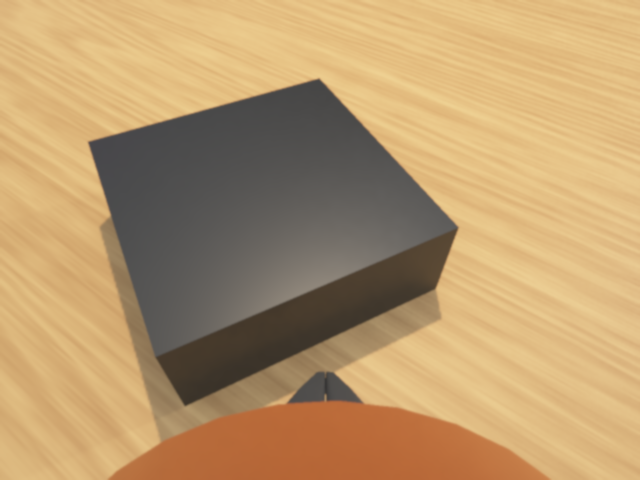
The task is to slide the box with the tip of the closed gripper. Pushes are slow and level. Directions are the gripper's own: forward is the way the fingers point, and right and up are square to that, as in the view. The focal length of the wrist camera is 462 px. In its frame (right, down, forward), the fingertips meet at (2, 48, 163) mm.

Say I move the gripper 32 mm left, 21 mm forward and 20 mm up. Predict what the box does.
It slides, and turns clockwise by about 10° (seen from above).
